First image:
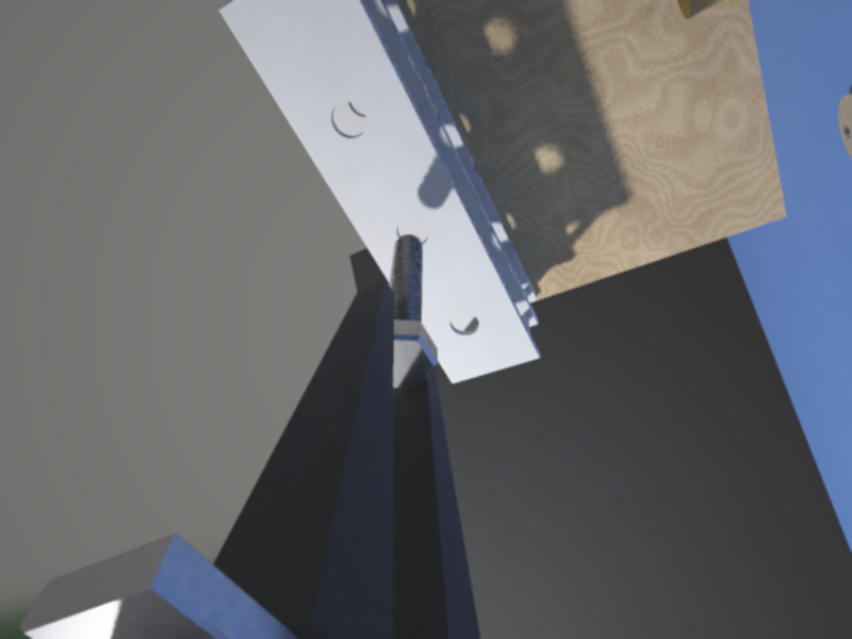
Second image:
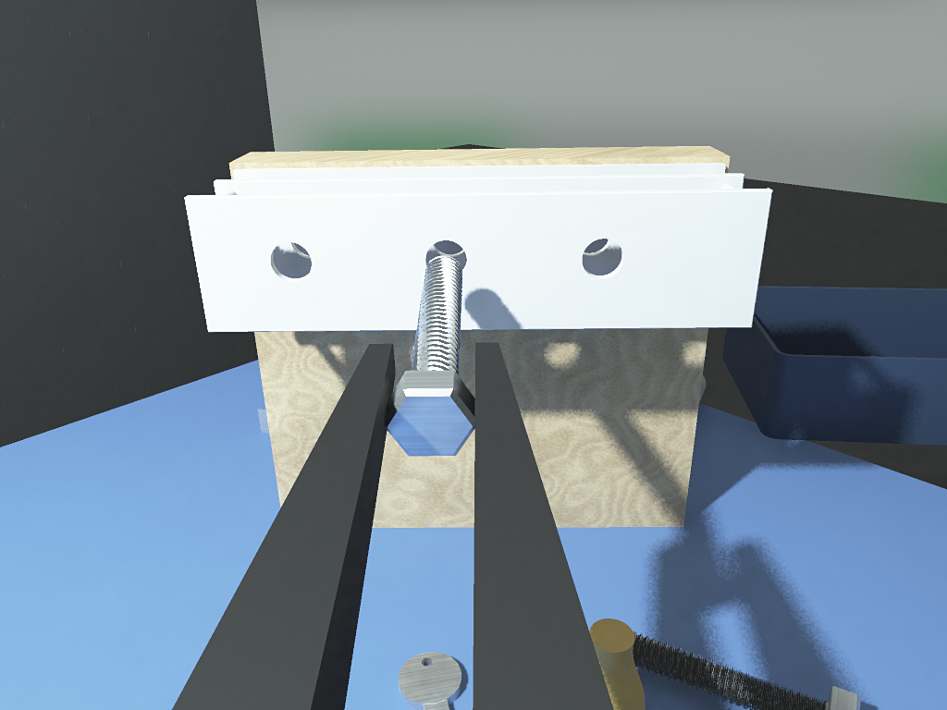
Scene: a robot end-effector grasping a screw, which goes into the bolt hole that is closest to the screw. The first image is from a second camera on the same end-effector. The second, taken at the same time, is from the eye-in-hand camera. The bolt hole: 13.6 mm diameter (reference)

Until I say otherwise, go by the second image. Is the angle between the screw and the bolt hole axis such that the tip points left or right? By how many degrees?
Left, 2°
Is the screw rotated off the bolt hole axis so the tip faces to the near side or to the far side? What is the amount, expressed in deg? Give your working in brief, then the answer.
If it were straight, the screw would be seen about 18° from end-on
It's seen about 26° from end-on
Its rear end leans 26 - 18 = 8° to the far side, so its tip points to the near side
=> Near side, 8°
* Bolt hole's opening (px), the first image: (412, 232)
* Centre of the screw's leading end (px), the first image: (408, 247)
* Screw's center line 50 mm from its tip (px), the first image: (403, 311)
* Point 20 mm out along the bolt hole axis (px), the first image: (405, 256)
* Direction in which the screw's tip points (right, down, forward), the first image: [0.00, -0.53, 0.85]
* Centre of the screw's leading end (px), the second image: (444, 272)
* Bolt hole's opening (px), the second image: (446, 260)
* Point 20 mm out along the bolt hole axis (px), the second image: (442, 279)
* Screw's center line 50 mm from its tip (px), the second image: (436, 357)
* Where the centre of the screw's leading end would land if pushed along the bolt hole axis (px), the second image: (445, 260)
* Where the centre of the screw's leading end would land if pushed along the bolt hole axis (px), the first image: (412, 232)
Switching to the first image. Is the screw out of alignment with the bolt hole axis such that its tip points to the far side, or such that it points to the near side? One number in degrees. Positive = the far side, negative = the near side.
6
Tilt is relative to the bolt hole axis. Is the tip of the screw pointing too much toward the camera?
No
